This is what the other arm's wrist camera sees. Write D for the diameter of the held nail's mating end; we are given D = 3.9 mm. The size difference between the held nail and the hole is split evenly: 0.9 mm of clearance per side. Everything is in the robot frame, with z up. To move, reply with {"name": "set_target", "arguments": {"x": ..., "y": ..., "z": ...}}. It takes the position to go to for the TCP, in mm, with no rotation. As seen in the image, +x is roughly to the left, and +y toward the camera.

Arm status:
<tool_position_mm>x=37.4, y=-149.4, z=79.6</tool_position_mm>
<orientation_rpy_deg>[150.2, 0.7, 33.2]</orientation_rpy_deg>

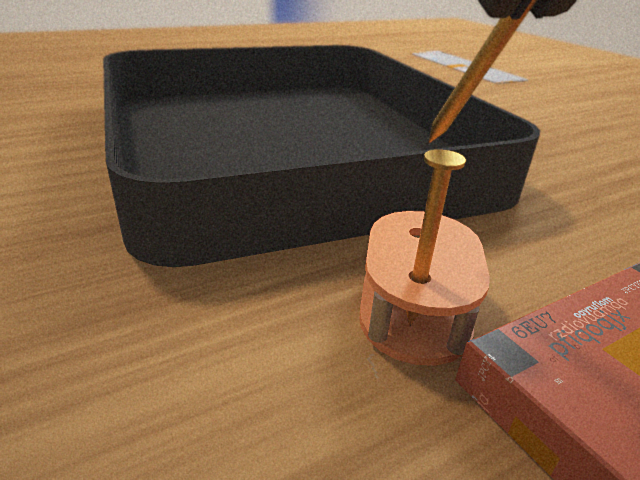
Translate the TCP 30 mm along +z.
{"name": "set_target", "arguments": {"x": 37.4, "y": -149.4, "z": 109.6}}
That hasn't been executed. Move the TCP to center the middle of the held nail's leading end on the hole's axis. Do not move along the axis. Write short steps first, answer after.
Now at x=37.4, y=-149.4, z=79.6
Move by x=-1.9, y=-1.3, z=0.0
x: 37.4 - 1.9 = 35.5
y: -149.4 - 1.3 = -150.7
z: 79.6 + 0.0 = 79.6
Answer: {"name": "set_target", "arguments": {"x": 35.5, "y": -150.7, "z": 79.6}}
